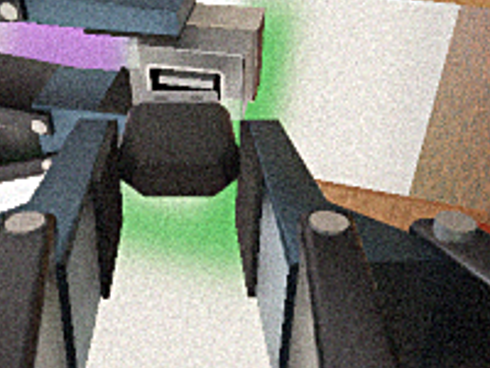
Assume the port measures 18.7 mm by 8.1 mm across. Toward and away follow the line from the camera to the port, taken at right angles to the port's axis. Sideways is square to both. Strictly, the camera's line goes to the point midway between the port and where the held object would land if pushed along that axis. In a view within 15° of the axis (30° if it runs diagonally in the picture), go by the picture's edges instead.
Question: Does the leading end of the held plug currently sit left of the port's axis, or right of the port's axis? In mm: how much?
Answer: Right, 0.9 mm
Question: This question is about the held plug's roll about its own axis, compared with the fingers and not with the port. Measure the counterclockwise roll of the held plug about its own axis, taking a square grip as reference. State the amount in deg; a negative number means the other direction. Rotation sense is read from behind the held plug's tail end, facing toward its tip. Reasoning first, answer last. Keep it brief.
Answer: Across its tip, its midline runs from [141, 105] to [216, 105]
Square in the fingers, that would run from [141, 105] to [216, 105]
So it's rolled about 0°
=> 0
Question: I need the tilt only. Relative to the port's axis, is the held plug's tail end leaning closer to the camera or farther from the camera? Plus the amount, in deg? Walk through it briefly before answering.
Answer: Tip at [179, 105]
30 mm back along its center line: [178, 160]
If it were straight, that would be at [140, 191]
The difference has a component of 36.3 px closer to the camera
At about 3.64 px/mm, that's 36.3 / 3.64 = 10.0 mm
Its tail end leans asin(10.0 / 30) = 19° that way, so its tip points farther from the camera
=> Closer, 19°
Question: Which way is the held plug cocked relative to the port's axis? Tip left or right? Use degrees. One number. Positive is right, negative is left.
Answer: -8
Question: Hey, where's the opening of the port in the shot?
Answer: [185, 84]
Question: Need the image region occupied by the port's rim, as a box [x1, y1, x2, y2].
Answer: [148, 66, 221, 101]
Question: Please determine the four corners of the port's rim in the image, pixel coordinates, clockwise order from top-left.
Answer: [148, 66], [221, 74], [220, 101], [151, 93]
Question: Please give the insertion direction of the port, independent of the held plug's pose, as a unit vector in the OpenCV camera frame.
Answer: [0.25, -0.63, 0.73]
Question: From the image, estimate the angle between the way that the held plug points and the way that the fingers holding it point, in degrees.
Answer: 0°
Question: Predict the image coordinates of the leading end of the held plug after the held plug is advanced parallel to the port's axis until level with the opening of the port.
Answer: [191, 80]
